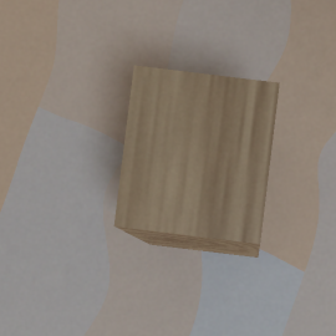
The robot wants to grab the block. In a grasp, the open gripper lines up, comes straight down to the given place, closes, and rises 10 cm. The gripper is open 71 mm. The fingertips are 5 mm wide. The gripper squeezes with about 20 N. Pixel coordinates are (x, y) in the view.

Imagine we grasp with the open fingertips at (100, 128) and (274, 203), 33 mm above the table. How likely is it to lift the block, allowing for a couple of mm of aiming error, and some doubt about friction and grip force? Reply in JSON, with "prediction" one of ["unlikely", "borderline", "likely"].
{"prediction": "likely"}
